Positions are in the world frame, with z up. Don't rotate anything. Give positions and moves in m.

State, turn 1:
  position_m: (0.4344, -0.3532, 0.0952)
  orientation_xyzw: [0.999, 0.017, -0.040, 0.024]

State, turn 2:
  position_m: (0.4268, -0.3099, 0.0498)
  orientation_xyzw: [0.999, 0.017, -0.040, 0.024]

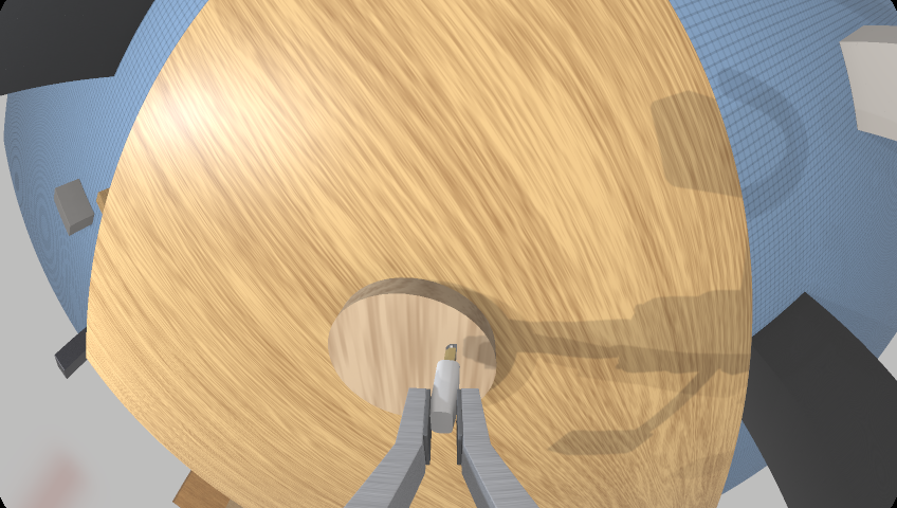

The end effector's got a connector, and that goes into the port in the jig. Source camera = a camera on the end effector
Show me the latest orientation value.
[0.999, 0.017, -0.040, 0.024]
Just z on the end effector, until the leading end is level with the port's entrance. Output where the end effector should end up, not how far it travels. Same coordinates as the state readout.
(0.4268, -0.3099, 0.0408)
